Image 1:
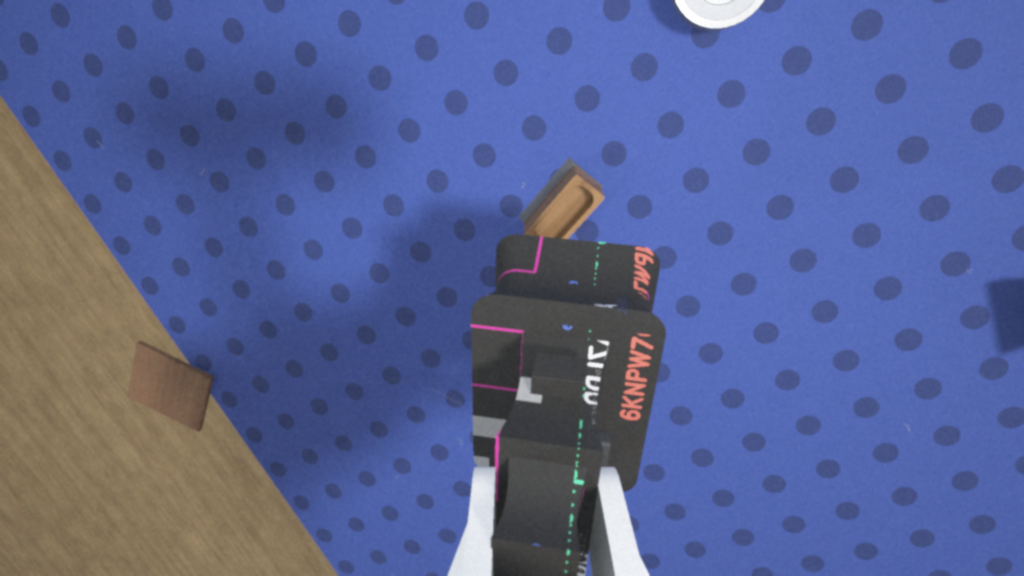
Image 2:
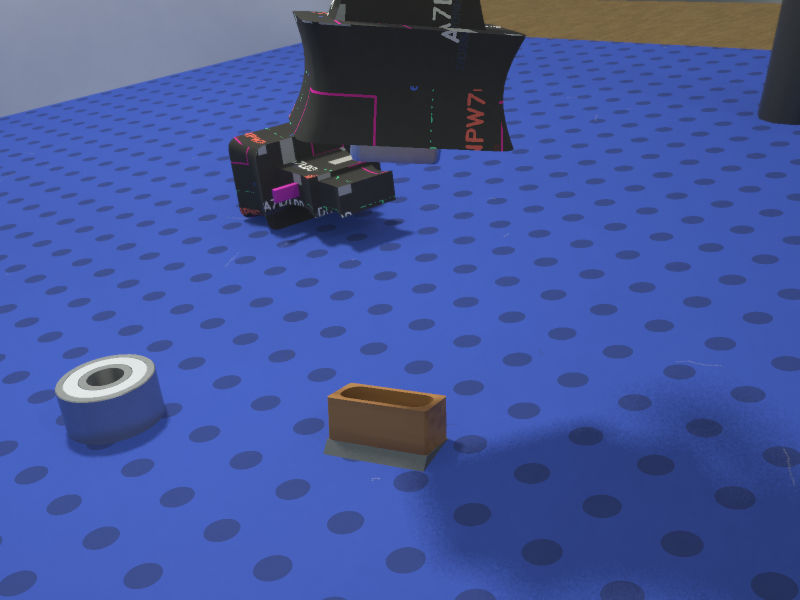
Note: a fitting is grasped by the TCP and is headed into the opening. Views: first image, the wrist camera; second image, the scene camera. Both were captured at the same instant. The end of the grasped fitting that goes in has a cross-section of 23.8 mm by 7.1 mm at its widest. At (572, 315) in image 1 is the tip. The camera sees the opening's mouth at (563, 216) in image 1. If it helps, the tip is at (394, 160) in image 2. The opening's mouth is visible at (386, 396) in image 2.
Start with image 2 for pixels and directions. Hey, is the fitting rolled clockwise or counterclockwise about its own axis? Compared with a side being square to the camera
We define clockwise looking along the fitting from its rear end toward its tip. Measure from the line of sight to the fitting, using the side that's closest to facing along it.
counterclockwise

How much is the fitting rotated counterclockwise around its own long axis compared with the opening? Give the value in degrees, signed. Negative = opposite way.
+36.3

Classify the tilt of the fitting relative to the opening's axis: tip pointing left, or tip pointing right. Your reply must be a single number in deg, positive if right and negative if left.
-5.5

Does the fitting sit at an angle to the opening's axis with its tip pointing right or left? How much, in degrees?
left, 5.5 degrees

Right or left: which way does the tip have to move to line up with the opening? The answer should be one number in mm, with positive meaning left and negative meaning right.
+4

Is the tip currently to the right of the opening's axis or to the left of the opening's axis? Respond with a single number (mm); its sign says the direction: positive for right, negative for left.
+4

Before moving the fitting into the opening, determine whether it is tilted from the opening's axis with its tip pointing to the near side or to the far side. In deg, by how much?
far side, 6.3 degrees

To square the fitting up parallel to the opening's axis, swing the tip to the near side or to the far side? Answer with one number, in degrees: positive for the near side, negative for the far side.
+6.3

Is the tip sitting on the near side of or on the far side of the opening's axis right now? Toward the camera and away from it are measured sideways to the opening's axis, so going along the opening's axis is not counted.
far side

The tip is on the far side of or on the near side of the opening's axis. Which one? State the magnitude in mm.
far side, 1 mm

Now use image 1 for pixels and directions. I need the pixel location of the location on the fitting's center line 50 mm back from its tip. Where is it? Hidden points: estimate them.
(552, 452)

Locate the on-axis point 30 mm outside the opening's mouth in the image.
(566, 250)

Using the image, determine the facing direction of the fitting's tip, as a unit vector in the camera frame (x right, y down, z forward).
[0.17, -0.52, 0.84]

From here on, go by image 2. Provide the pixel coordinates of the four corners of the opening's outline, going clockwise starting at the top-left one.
(335, 395), (353, 385), (438, 396), (422, 408)

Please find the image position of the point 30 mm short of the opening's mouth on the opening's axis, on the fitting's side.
(383, 291)

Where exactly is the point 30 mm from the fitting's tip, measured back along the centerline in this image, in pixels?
(403, 43)

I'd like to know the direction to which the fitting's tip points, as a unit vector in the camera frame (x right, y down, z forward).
[-0.08, 0.94, 0.34]

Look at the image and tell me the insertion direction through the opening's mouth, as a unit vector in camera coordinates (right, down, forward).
[0.02, 0.97, 0.23]

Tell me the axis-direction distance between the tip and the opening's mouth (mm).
65 mm

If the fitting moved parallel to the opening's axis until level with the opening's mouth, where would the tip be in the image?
(400, 394)

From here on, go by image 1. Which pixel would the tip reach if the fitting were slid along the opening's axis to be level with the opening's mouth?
(563, 226)

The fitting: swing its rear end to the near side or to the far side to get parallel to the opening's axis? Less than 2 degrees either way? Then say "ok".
near side

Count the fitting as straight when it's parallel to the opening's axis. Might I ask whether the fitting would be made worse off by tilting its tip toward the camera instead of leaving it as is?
Yes
